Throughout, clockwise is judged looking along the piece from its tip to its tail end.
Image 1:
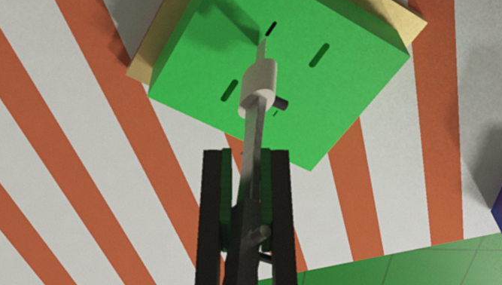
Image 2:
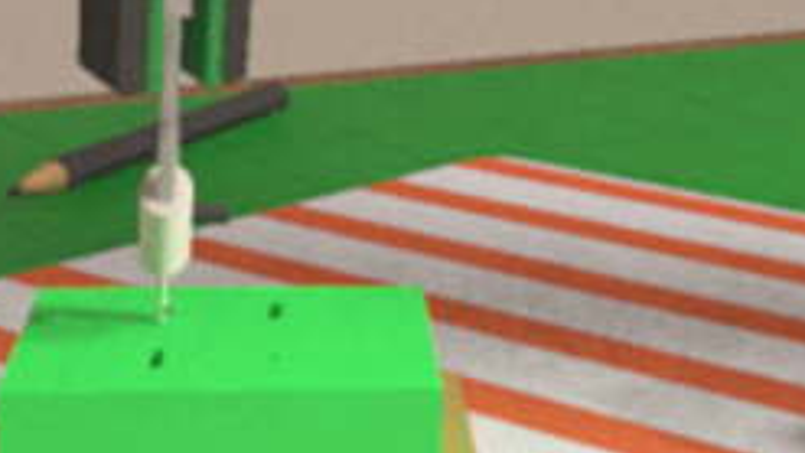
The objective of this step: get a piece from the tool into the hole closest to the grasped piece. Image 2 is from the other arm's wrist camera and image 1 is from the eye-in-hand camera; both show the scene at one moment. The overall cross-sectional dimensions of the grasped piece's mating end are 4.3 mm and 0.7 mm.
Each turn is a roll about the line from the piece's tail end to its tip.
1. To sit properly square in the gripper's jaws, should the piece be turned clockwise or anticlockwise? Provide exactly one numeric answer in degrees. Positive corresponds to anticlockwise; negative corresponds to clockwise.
-30
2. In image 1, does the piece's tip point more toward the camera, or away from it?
away
